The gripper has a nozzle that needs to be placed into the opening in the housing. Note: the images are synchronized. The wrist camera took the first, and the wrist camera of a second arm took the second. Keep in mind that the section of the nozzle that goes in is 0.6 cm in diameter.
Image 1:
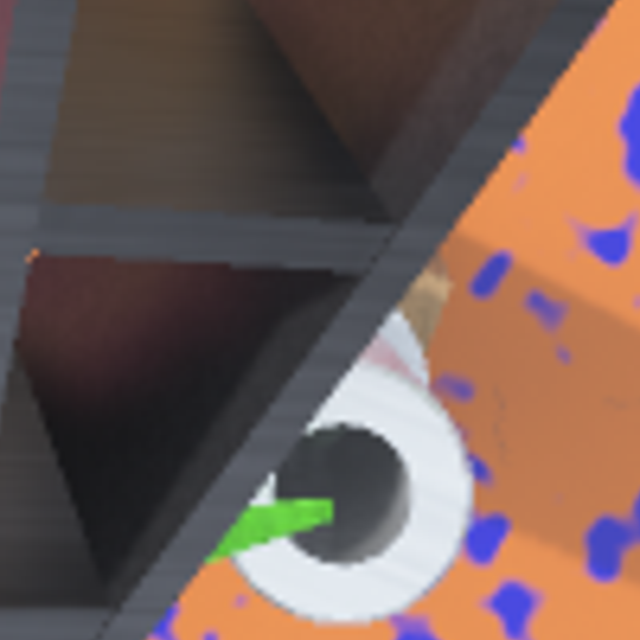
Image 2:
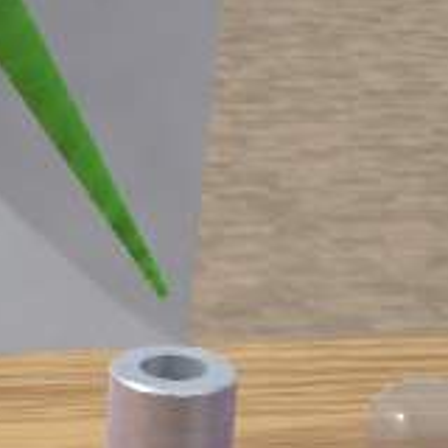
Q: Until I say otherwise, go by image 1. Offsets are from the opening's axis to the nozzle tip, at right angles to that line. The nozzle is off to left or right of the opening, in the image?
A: Left

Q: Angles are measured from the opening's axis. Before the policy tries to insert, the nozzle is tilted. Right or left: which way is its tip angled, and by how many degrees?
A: Right, 34.2 degrees

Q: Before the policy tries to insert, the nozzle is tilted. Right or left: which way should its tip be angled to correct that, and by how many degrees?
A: Left, 34.2 degrees
